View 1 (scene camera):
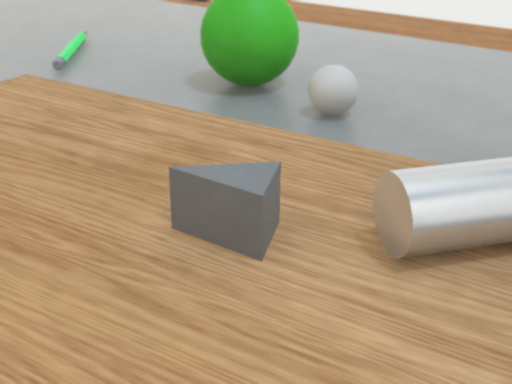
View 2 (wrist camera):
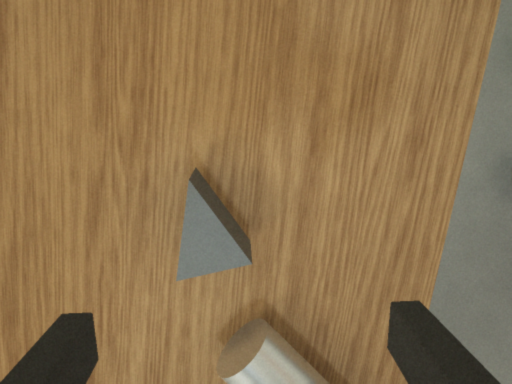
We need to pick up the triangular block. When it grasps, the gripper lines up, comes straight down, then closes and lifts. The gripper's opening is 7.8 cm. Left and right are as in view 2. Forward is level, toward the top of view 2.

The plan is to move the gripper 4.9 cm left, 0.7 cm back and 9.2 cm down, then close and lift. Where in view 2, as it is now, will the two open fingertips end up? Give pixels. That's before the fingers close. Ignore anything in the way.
[60, 238] and [220, 233]

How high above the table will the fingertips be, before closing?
1.2 cm

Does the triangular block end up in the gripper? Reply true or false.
false
